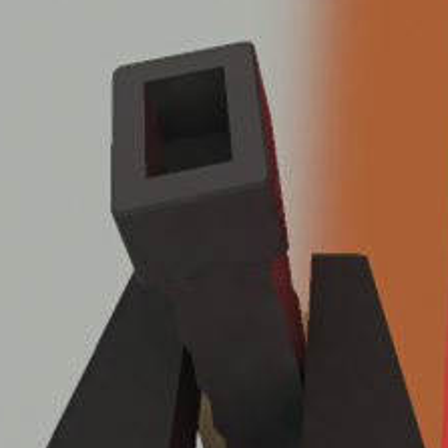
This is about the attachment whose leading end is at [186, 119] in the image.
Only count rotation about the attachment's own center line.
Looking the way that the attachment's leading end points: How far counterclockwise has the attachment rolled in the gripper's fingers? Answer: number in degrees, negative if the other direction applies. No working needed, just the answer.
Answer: -10
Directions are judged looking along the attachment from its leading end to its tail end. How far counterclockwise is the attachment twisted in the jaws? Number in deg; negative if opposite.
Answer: 10
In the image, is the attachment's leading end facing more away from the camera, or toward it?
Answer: Toward
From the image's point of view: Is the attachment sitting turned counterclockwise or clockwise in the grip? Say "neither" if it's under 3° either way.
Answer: Counterclockwise
